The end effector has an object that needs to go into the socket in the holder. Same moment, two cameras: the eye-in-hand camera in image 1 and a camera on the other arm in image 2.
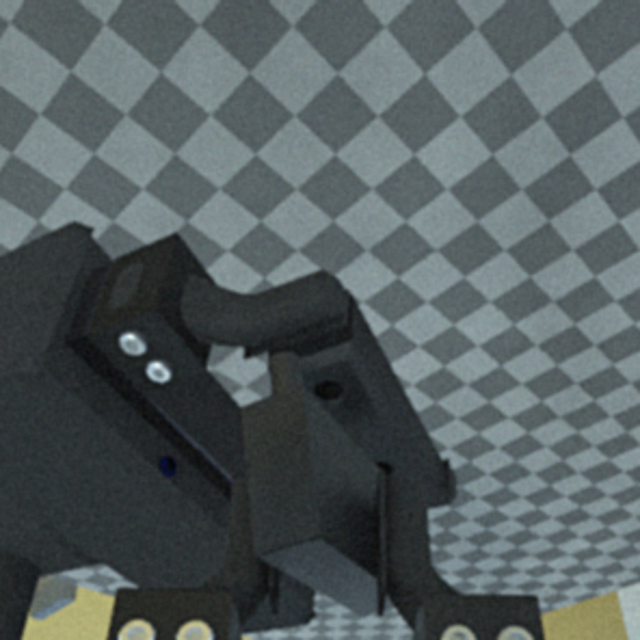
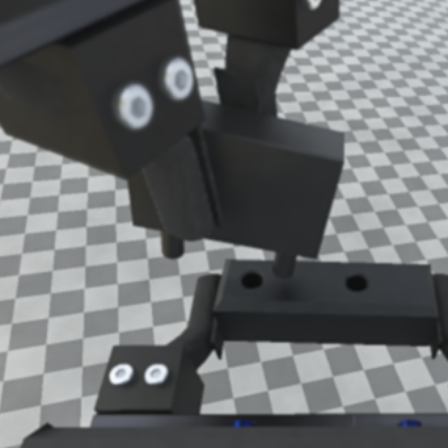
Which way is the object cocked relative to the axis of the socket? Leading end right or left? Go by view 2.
Left
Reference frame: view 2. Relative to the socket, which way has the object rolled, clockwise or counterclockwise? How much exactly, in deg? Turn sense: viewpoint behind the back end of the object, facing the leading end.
0°
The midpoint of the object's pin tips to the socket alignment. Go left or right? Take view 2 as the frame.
Right
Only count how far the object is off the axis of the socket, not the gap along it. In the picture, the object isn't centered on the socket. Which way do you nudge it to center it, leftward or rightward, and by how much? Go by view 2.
Rightward, 19 mm
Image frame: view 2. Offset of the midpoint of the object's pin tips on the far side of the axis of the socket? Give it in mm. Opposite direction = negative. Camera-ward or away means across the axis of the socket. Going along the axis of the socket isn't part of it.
5
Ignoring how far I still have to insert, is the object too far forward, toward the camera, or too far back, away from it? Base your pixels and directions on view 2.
It's too far back.
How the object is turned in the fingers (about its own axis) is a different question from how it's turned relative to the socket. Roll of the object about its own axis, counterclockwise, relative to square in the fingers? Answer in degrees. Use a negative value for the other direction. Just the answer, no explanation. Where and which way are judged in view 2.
25
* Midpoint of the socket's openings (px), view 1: [356, 434]
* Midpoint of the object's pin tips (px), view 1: [317, 396]
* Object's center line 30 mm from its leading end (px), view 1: [337, 538]
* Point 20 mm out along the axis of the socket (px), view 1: [356, 509]
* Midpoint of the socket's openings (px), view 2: [304, 280]
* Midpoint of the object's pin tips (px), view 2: [228, 263]
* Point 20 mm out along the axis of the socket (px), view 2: [300, 222]
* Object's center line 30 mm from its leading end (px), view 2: [237, 160]
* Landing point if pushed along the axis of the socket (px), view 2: [232, 277]
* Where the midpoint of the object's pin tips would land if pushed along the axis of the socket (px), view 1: [318, 375]
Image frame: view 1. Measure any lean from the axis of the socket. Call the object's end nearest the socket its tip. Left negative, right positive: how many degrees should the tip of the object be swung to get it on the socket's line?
8°
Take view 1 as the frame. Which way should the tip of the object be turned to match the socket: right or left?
Right
